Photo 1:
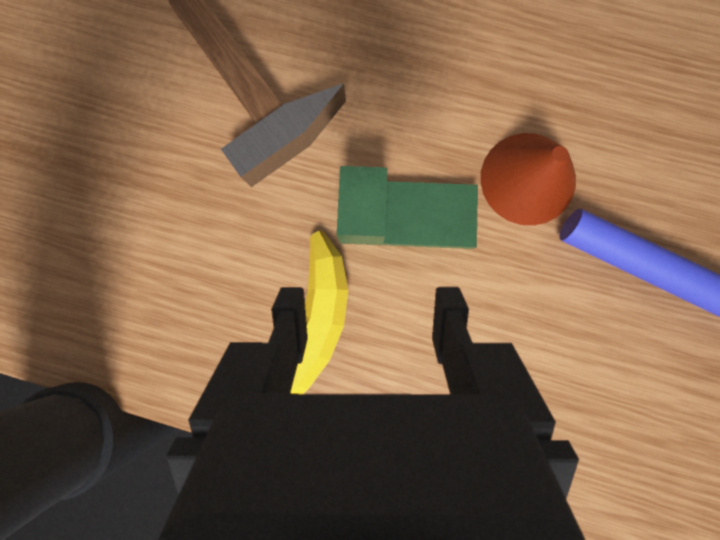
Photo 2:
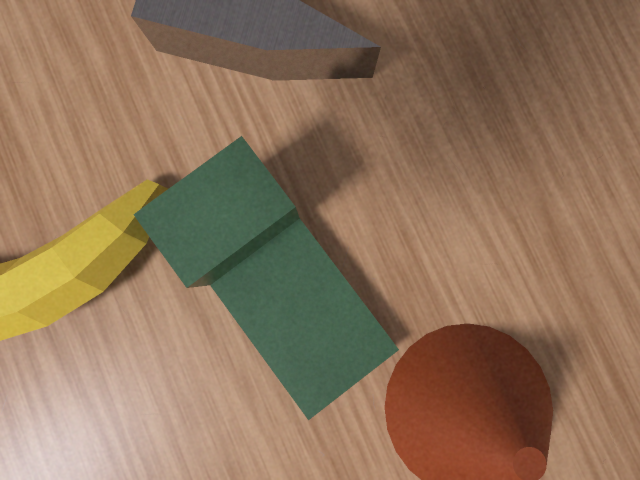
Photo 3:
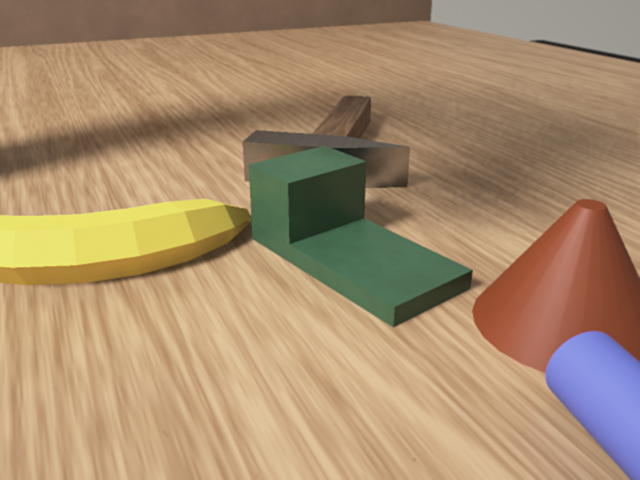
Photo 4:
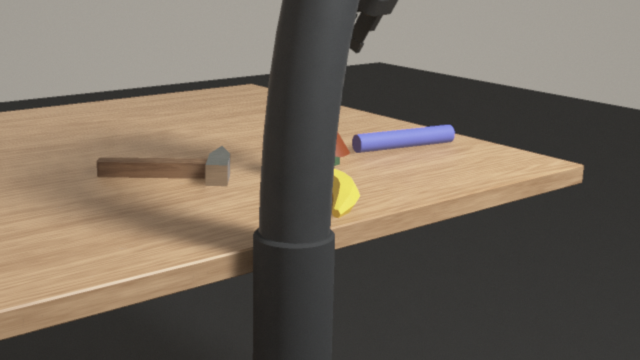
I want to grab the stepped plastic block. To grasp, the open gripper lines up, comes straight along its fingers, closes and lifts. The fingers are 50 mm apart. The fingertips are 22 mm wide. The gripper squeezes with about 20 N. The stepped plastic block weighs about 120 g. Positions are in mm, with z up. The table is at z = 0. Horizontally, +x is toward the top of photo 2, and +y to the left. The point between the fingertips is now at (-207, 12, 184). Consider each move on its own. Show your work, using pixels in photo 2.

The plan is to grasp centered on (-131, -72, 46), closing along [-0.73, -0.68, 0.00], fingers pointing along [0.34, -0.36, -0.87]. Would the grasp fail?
Open fingertips: (232, 119) and (316, 207)
Their height above the table: 46 mm
Way in: clear.
The fingers overlap it by 6 mm from their tips.
Width at the pads: 36 mm
Once gripped, the pads press on it head-on.
Weight: about 120 g
Center of mass: (255, 253)
The pads can hold that.
Answer: No

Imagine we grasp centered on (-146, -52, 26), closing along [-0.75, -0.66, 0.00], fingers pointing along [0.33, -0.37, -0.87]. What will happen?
Open fingertips: (199, 167) and (272, 250)
Their height above the table: 26 mm
Way in: clear.
The fingers overlap it by 29 mm from their tips.
Width at the pads: 38 mm
Once gripped, the pads press on it head-on.
Weight: about 120 g
Center of mass: (255, 253)
The pads can hold that.
Answer: It's held firmly, and lifts cleanly.
